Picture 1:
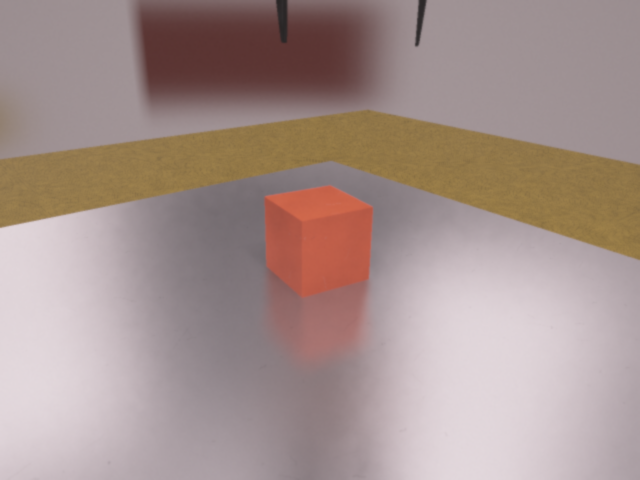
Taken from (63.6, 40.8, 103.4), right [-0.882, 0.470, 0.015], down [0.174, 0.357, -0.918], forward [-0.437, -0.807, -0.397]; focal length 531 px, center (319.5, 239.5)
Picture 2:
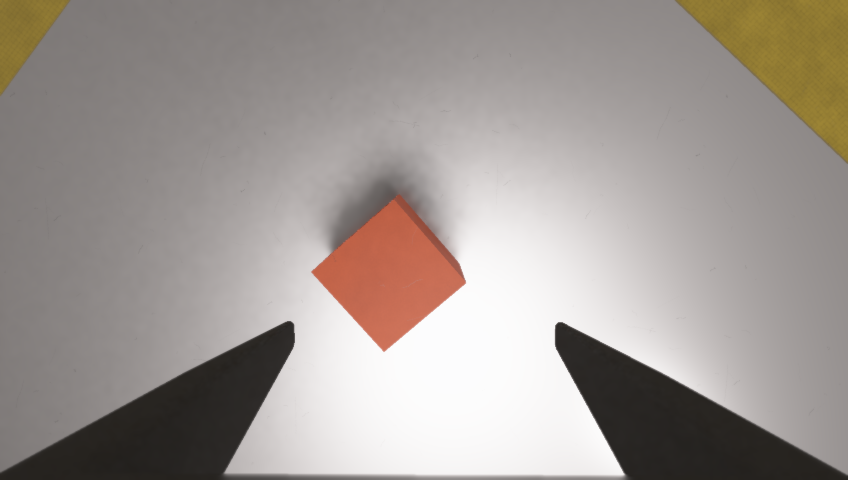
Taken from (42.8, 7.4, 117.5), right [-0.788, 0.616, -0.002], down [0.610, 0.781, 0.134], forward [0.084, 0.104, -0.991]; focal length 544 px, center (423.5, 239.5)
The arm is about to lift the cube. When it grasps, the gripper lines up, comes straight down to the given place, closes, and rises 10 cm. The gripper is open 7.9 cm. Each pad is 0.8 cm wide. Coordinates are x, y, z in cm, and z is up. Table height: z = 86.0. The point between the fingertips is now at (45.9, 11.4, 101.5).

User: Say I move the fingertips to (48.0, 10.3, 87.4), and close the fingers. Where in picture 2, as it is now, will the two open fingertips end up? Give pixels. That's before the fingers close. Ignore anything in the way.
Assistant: (313, 264) and (454, 265)

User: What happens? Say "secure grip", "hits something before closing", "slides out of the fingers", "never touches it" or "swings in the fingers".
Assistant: hits something before closing

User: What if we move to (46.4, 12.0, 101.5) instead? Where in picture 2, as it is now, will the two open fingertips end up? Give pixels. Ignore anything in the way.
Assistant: (292, 357) and (551, 358)

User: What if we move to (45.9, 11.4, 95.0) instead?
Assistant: (331, 286) and (518, 287)

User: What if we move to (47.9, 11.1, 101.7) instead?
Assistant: (235, 366) and (496, 367)

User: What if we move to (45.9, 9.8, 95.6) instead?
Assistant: (303, 259) and (497, 259)
